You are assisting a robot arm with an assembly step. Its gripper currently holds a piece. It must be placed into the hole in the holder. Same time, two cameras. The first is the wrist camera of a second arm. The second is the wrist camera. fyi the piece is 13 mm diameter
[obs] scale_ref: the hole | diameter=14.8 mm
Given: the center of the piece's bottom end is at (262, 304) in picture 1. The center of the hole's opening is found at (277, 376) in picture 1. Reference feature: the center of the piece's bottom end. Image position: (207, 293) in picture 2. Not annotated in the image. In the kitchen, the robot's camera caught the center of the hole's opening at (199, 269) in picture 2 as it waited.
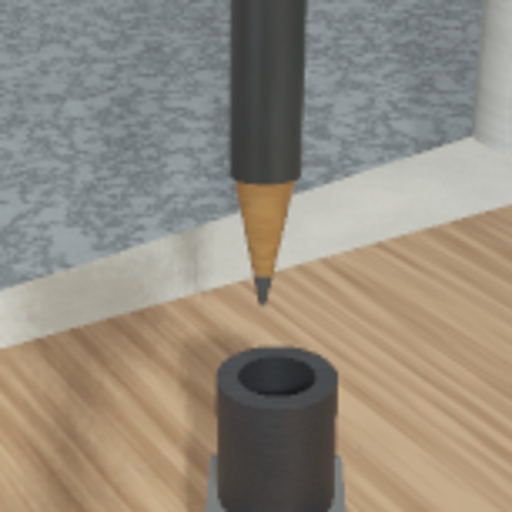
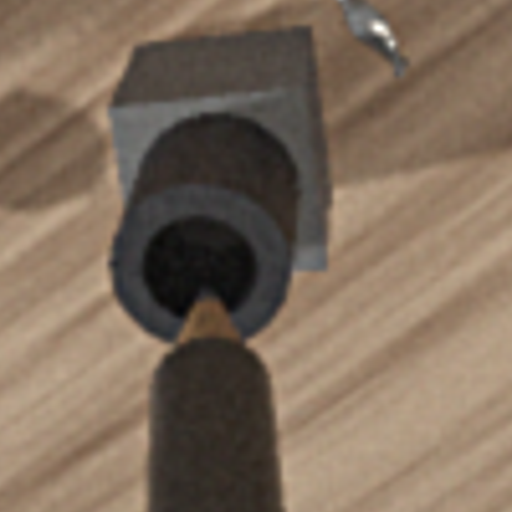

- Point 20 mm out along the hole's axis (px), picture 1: (278, 282)
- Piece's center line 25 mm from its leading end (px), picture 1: (265, 174)
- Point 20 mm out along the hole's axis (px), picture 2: (183, 338)
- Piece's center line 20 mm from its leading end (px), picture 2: (210, 369)
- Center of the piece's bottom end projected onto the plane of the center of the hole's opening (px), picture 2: (217, 247)
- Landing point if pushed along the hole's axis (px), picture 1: (262, 368)
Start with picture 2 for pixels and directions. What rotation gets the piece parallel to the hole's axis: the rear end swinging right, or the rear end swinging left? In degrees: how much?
Left, 6 degrees
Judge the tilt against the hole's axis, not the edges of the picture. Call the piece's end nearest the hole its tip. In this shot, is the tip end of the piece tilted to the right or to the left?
It's tilted to the left.
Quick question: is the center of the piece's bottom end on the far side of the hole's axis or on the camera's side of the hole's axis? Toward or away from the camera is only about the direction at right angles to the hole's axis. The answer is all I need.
Camera's side
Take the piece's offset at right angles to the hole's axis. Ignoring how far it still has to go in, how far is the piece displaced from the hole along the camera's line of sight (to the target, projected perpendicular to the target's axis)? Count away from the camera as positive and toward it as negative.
-4 mm
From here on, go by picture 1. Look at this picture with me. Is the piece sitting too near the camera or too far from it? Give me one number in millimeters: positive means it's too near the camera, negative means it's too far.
-3 mm
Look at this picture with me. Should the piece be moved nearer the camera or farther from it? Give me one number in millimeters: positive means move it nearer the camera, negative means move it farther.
+3 mm
